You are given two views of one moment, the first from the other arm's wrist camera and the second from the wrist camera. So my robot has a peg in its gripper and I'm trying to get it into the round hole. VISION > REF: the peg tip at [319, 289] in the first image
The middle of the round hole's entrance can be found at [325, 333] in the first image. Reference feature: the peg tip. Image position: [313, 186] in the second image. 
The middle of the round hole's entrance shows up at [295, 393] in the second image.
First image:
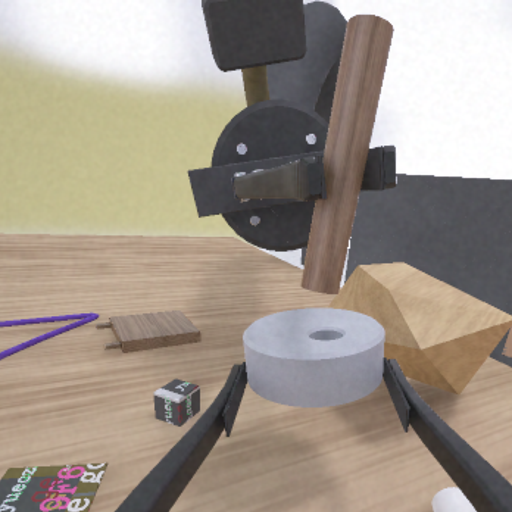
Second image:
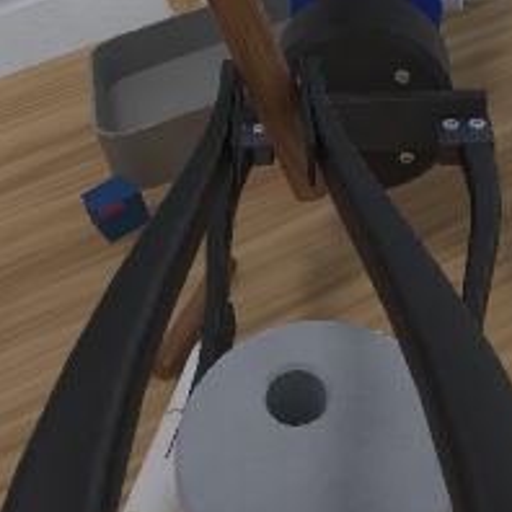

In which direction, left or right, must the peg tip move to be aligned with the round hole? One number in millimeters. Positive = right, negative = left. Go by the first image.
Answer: 2
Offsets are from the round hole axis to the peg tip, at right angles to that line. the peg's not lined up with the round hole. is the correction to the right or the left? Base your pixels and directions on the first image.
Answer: to the right
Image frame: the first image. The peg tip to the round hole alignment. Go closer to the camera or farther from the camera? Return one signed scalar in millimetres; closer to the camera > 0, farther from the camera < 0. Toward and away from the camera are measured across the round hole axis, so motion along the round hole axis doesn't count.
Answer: -32
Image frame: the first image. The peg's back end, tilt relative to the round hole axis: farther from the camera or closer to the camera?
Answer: Farther
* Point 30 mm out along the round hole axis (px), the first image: [324, 242]
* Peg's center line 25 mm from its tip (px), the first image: [341, 177]
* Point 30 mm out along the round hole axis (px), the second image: [275, 268]
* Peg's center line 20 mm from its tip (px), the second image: [281, 112]
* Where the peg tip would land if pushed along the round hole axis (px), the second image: [324, 269]
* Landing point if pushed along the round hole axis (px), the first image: [321, 374]
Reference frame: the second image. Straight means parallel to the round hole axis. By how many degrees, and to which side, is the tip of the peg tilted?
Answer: 13° to the right
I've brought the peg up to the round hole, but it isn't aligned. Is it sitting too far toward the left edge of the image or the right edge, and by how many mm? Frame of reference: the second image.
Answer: The right edge, 9 mm
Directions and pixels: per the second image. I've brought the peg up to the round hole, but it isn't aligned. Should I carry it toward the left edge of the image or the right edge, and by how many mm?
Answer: The left edge, 9 mm
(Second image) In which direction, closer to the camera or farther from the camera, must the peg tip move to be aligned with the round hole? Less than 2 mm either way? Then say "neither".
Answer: Closer
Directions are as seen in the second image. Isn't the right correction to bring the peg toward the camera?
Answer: Yes
